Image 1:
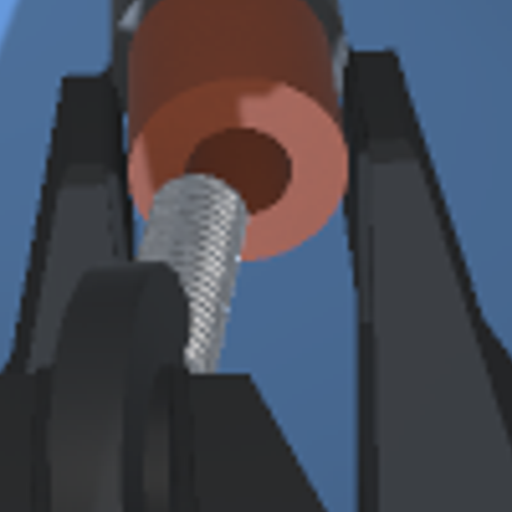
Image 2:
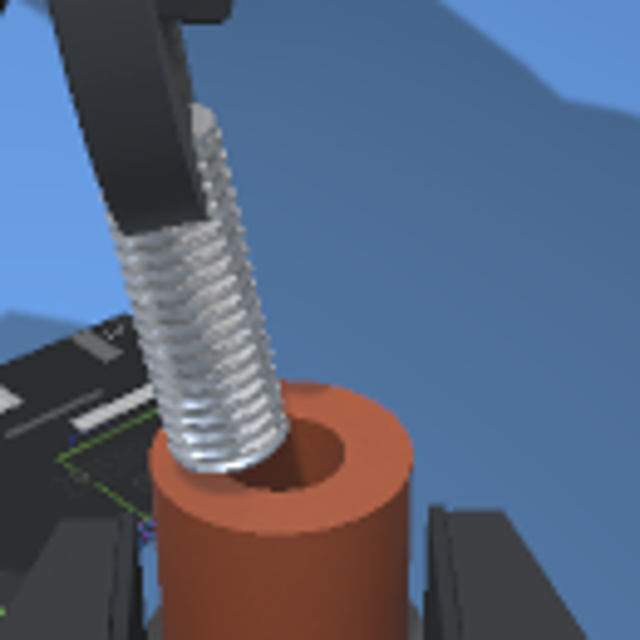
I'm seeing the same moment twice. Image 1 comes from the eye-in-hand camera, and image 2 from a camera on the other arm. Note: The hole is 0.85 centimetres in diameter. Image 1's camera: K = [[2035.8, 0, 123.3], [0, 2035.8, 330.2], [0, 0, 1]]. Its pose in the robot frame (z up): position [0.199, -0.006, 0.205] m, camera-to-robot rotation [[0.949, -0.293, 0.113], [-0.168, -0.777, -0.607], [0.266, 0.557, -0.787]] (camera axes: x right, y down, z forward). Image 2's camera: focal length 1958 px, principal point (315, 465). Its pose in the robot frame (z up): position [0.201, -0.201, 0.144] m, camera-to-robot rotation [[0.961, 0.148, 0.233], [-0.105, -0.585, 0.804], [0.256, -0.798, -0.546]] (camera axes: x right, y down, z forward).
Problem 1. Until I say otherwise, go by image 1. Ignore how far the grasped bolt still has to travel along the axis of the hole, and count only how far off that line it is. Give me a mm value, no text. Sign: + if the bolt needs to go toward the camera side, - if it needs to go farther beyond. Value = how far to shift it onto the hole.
2
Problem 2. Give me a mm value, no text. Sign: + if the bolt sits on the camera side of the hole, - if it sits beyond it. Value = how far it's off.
-2
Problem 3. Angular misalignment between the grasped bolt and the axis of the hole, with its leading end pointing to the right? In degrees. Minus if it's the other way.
9.8
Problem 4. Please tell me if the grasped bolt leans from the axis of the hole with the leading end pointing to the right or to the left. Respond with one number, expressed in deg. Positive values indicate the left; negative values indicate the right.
-9.8
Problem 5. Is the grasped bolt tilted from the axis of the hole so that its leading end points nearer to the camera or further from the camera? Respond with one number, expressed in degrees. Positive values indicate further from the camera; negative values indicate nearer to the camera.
1.3
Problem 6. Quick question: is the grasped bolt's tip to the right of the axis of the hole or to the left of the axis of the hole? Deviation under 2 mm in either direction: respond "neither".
left
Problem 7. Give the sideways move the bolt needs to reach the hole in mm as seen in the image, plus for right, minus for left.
+3 mm
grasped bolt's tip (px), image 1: (199, 214)
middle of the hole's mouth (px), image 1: (238, 172)
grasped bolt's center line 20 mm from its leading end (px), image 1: (160, 369)
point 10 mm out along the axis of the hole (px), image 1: (245, 246)
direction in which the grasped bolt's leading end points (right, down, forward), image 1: [0.17, -0.60, 0.78]
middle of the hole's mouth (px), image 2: (281, 452)
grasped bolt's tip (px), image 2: (229, 440)
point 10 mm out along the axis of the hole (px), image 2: (278, 324)
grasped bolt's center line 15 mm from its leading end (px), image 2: (178, 238)
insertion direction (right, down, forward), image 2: [0.01, 0.81, 0.59]
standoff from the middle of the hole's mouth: 2 mm
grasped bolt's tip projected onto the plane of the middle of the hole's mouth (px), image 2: (230, 471)
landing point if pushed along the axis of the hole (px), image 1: (198, 196)
